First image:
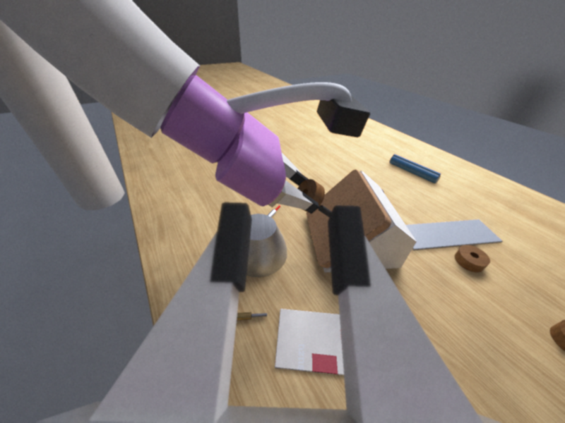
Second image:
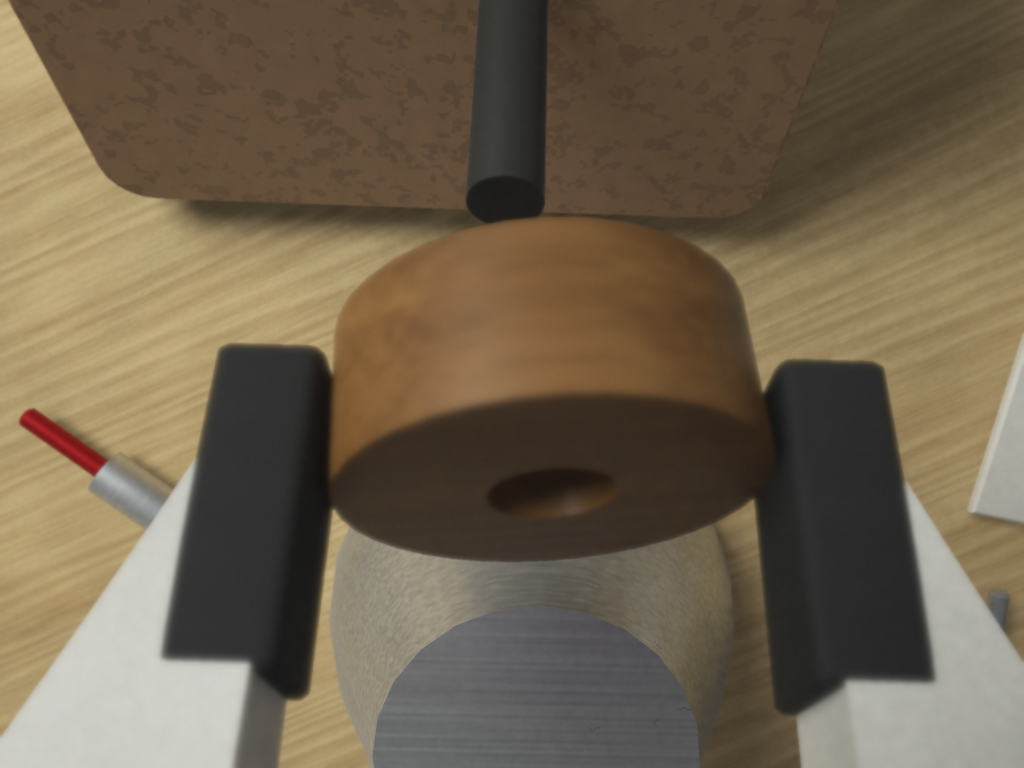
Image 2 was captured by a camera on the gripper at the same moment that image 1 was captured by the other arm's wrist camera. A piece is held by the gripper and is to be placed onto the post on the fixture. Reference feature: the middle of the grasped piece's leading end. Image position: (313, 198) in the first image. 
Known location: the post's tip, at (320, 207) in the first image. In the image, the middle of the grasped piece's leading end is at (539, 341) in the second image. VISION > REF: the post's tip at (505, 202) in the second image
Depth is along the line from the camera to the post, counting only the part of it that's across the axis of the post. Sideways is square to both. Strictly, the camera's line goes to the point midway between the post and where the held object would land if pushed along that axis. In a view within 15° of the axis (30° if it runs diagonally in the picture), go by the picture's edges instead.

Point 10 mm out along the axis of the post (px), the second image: (502, 278)
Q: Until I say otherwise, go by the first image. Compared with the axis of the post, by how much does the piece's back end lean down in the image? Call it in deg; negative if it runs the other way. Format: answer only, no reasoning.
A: +2
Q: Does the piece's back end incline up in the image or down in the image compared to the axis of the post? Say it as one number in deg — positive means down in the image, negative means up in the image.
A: +2
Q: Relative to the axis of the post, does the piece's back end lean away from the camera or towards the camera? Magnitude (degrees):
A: 5° towards
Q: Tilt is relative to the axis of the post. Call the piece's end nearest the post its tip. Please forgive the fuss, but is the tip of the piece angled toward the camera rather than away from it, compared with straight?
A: No
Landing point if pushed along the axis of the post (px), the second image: (542, 160)
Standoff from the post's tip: 21.4 mm
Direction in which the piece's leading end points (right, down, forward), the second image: [-0.06, -0.88, 0.47]
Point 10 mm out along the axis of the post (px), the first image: (315, 204)
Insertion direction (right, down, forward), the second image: [0.03, -0.88, 0.48]
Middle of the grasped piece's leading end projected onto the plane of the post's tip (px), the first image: (325, 206)
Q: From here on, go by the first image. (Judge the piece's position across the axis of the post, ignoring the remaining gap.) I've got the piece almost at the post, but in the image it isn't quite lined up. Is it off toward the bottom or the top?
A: top
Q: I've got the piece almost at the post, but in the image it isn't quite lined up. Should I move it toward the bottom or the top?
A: bottom
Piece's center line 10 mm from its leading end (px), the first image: (307, 194)
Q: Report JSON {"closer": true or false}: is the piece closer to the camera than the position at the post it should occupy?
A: {"closer": true}
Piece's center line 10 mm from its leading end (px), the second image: (548, 441)
